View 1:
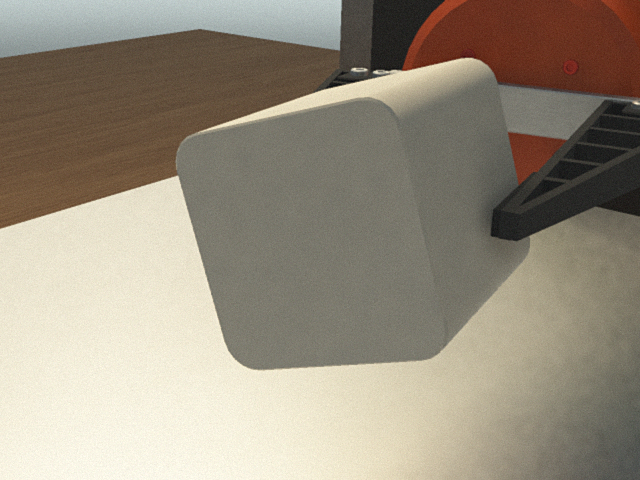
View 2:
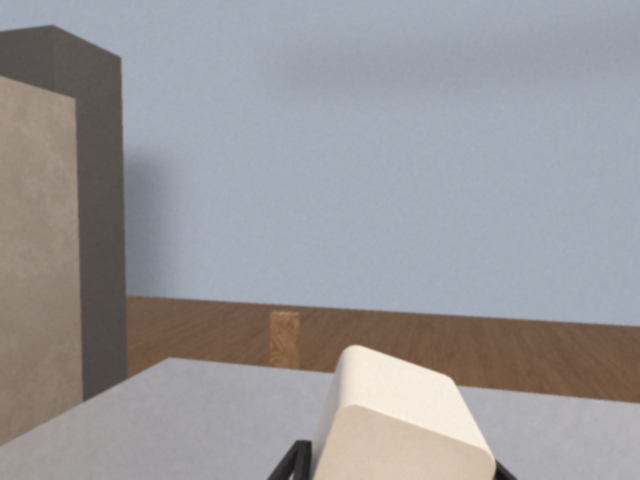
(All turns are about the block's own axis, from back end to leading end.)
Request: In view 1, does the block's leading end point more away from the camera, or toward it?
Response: toward

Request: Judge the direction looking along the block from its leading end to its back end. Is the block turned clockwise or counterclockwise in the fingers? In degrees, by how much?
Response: 18° counterclockwise

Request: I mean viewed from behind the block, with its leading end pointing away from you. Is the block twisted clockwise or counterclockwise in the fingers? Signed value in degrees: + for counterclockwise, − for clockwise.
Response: -18

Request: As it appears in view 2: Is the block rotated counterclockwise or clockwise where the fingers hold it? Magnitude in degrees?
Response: 18° clockwise

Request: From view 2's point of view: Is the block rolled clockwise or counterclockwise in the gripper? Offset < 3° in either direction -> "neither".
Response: clockwise
